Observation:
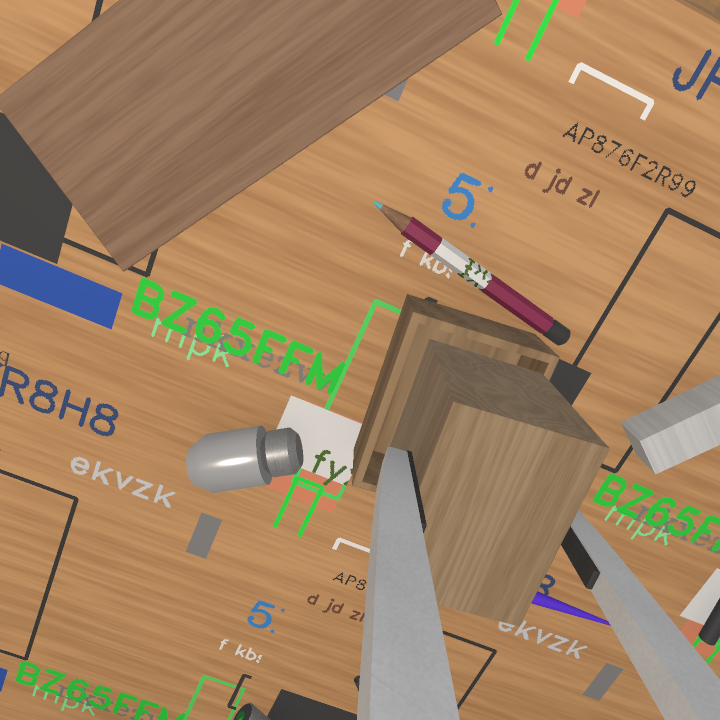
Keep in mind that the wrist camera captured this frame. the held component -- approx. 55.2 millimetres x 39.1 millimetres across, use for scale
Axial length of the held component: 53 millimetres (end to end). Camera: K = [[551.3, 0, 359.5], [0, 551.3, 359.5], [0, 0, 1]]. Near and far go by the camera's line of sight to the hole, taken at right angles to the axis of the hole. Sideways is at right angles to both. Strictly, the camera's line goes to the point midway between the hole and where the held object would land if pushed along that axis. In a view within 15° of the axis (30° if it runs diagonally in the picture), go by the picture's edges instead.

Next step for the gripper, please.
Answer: It's lined up and straight, so push it straight in.
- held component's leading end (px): (456,430)
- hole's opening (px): (451,424)
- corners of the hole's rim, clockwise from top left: (418,323), (549,363), (481,515), (361,481)
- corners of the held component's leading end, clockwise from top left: (429,338), (542,373), (480,512), (376,483)
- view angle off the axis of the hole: 27 degrees
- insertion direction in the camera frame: [0.01, -0.32, 0.95]
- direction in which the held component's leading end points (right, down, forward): [0.01, -0.31, 0.95]
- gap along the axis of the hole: 6.9 mm
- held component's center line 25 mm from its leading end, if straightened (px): (469,467)
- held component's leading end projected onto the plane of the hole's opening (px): (453,421)
